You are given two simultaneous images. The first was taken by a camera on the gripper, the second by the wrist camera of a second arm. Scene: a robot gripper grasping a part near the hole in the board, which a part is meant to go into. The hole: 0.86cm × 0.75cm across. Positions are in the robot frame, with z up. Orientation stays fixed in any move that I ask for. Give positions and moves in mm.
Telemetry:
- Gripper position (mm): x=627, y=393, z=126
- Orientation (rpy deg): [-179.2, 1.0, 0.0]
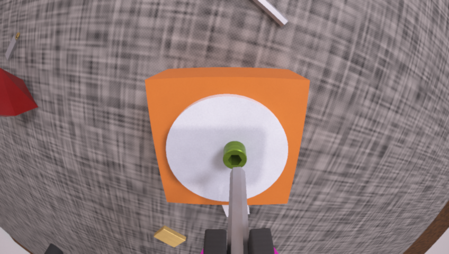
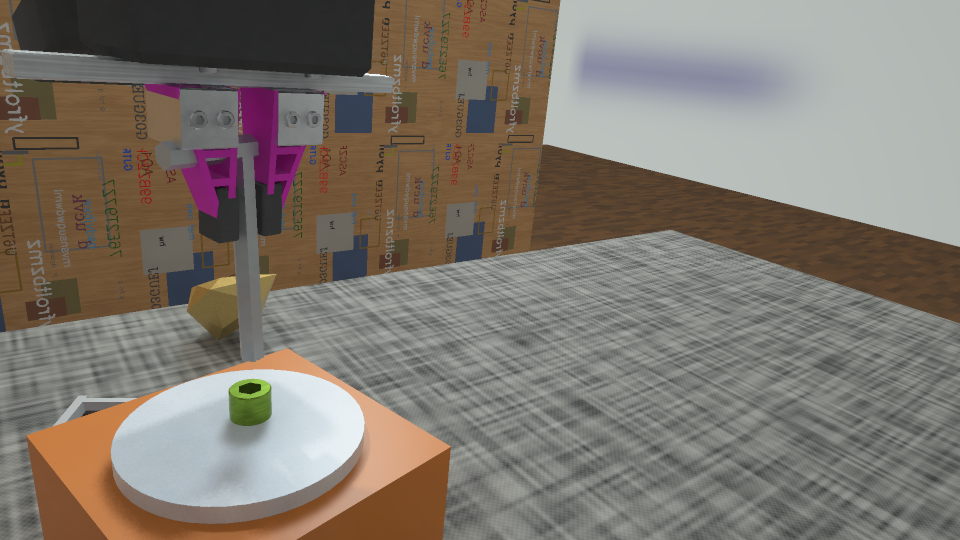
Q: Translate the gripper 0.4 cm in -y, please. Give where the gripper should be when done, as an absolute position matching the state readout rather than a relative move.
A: x=627, y=389, z=126
